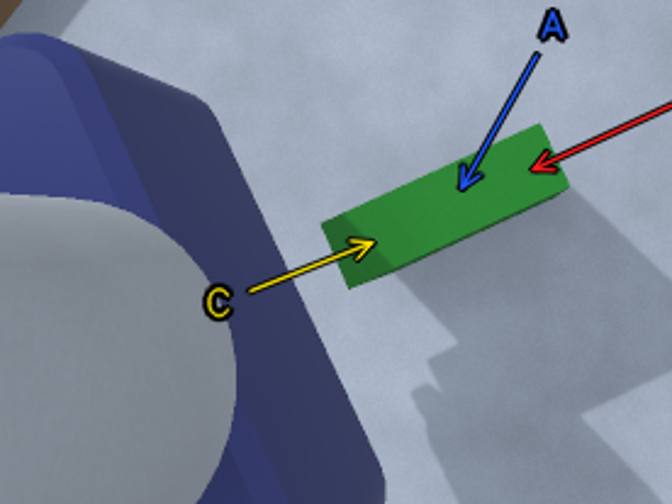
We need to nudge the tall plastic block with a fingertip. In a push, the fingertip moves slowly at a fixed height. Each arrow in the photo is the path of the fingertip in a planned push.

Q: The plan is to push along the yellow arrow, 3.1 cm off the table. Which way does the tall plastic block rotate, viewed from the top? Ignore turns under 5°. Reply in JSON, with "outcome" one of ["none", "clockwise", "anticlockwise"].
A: {"outcome": "none"}
